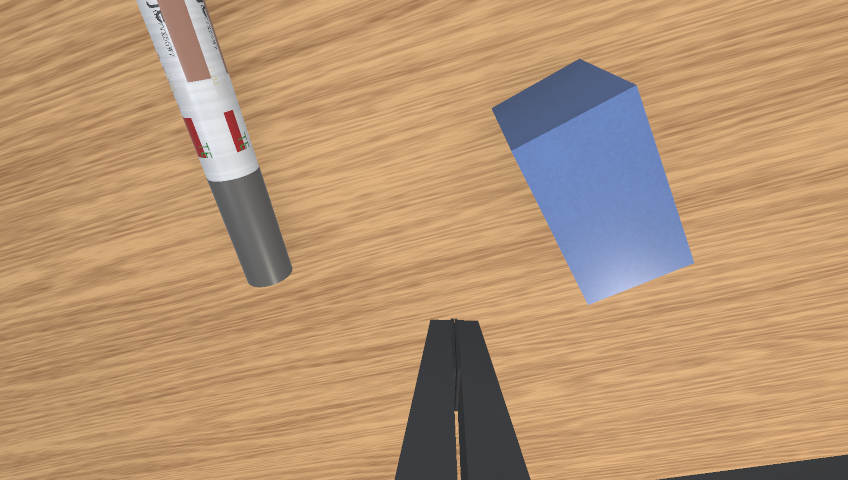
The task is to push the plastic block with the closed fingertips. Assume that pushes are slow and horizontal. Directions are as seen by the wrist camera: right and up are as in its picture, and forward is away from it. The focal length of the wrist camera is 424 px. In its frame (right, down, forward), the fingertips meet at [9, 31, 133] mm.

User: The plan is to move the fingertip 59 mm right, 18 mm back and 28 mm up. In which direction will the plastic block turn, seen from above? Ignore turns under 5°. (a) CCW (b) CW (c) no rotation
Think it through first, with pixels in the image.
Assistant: The push goes from [453, 339] to [674, 252].
In the image, it goes mostly right.
The center of mass is at [583, 178]. Projected to the push's height, it's at [601, 200].
The push's line passes below the center of mass.
Pushing right, below the center of mass, turns it counterclockwise.
Answer: a

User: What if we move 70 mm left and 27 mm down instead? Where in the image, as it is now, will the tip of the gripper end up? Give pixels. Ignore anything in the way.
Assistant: [229, 426]

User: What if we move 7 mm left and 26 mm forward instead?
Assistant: [430, 323]

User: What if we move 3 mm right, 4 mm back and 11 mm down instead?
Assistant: [462, 379]

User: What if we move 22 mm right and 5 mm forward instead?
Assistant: [520, 335]
